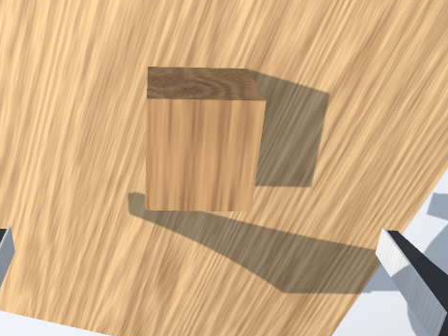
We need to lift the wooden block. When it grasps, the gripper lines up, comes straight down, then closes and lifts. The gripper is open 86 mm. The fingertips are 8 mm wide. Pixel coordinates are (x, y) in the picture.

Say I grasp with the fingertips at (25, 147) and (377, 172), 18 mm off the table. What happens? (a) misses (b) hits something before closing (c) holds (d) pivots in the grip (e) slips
c
